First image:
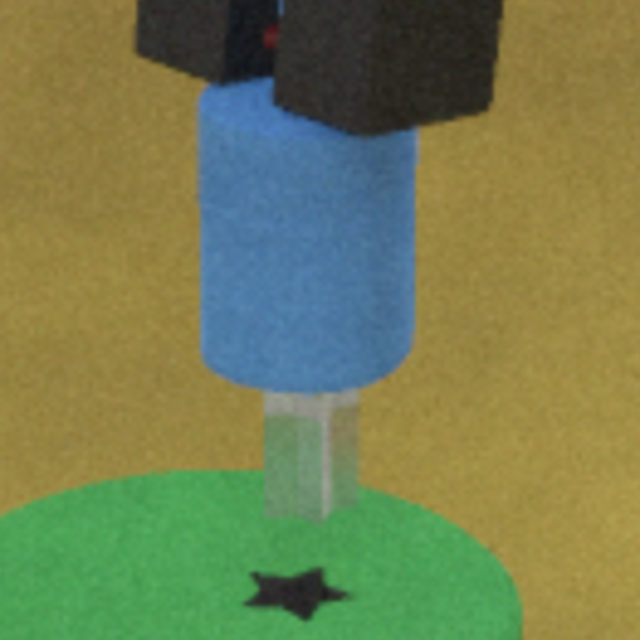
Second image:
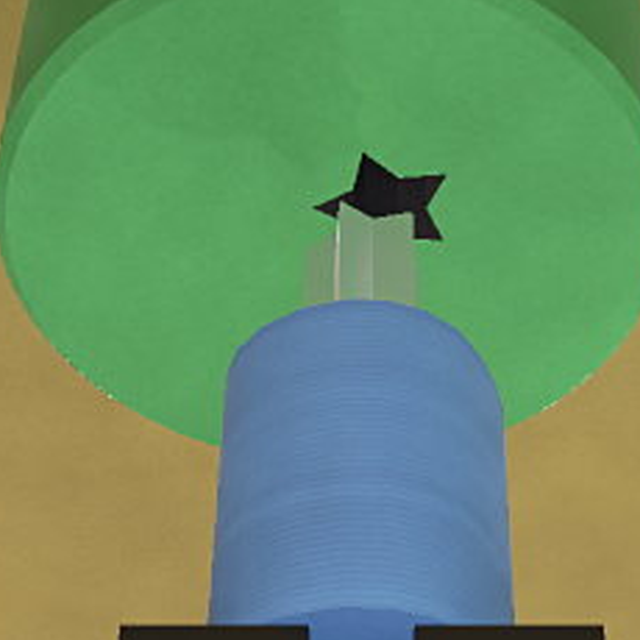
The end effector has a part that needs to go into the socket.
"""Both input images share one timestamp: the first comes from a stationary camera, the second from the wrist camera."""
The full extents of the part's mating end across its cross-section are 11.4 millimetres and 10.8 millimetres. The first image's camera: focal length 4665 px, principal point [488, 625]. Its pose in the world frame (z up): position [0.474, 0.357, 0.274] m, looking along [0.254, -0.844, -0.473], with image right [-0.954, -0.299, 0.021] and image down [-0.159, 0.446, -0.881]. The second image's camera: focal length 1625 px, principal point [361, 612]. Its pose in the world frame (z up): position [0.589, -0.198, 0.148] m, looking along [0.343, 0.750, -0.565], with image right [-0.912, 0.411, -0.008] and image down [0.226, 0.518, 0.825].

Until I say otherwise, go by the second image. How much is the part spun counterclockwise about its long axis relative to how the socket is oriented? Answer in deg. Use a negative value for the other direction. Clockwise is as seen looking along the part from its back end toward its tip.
7
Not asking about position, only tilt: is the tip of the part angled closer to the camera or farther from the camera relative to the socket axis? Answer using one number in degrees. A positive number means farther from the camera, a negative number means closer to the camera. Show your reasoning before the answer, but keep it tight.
If it were straight, the part would be seen about 43° from end-on
It's seen about 43° from end-on
Its back end leans 43 - 43 = 0°
Answer: 0
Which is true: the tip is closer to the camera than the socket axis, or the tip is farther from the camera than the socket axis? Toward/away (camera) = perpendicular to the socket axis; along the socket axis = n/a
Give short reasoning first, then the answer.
The second image: tip at [366, 242], socket at [385, 208]
The first image: tip at [307, 505], socket at [295, 592]
Let g be the gap along the axis, d the offset away from the second image's camera, and s the offset to the right in the second image
s ≈ -1.9 mm
In the second image it looks 3.2 mm out along the axis: 0.66 g + 0.75 d + 0.01 s = 3.2
In the first image it looks 10.2 mm out along the axis: 0.88 g - 0.34 d - 0.32 s = 10.2
Solving: g = 9.4 mm, d = -4.0 mm
Answer: Closer
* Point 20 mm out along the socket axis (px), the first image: [295, 439]
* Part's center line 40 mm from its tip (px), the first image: [307, 188]
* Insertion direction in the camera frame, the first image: [-0.02, 0.88, 0.47]
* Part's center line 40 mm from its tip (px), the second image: [363, 583]
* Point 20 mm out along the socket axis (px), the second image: [385, 353]
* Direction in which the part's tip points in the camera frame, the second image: [0.01, -0.83, 0.56]
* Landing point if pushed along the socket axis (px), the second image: [367, 177]
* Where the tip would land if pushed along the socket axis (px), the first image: [306, 576]
